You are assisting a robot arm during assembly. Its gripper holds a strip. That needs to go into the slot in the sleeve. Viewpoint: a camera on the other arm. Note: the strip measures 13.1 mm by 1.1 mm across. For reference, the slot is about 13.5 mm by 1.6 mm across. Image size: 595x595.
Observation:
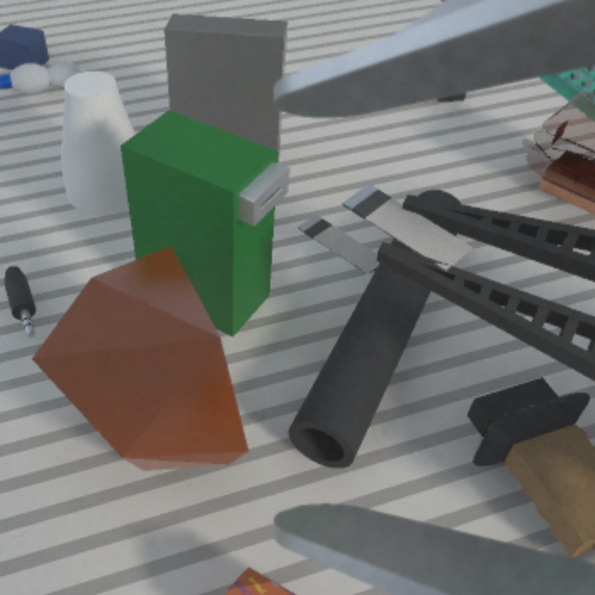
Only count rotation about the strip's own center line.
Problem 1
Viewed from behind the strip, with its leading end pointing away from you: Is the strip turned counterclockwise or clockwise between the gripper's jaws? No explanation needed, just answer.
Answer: clockwise

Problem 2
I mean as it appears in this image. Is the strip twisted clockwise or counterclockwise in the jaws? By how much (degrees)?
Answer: clockwise, 10°
